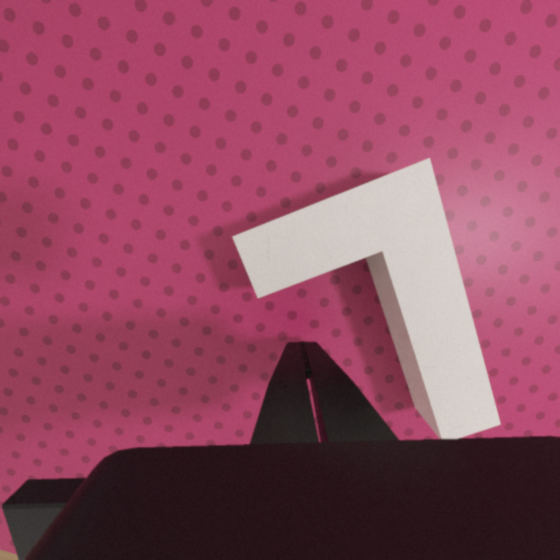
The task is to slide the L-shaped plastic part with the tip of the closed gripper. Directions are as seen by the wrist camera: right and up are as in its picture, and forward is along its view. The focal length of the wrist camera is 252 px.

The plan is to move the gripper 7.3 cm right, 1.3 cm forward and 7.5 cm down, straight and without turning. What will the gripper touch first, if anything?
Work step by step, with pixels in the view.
Path of the gripper's tip: [301, 345] to [422, 465]
Height above the table: 0.8 cm to 0.8 cm
Nothing is in the way.
Answer: Nothing
